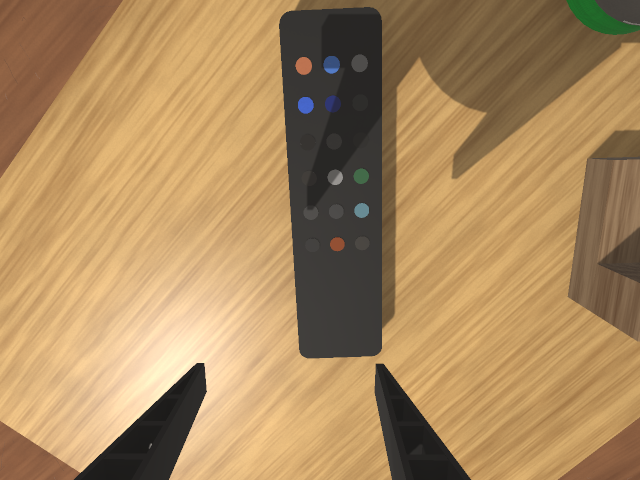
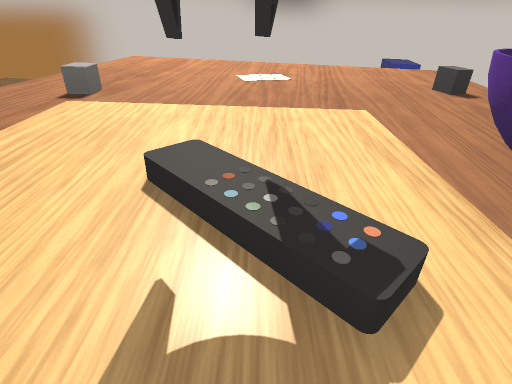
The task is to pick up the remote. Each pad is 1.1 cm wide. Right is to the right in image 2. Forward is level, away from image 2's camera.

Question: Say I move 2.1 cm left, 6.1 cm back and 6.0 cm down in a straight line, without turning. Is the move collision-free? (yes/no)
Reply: yes
